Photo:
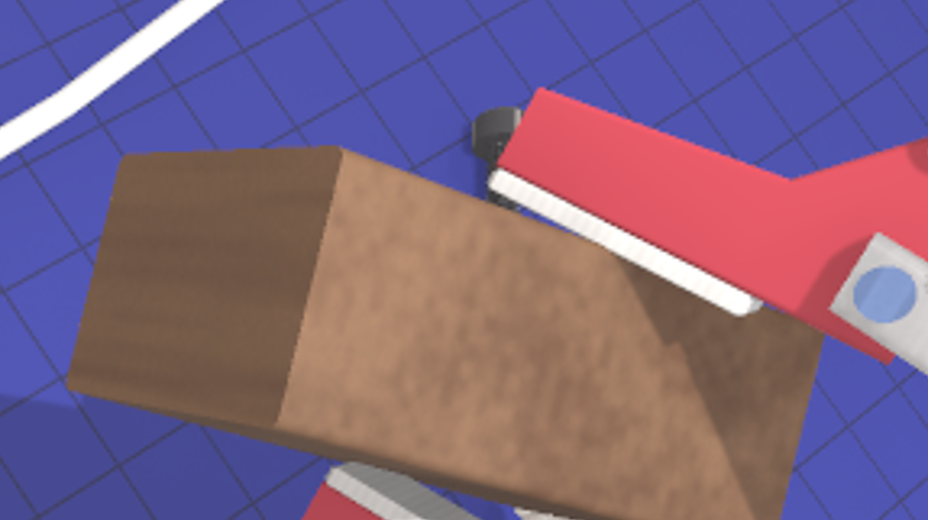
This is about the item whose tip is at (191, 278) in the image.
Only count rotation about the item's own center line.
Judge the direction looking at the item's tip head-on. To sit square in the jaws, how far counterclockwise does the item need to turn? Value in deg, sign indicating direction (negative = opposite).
-21

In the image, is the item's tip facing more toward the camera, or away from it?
Toward

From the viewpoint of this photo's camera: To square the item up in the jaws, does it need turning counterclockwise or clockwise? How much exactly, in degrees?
Clockwise, 21°

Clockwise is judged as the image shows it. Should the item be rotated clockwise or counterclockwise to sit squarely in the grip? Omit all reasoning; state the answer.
Clockwise
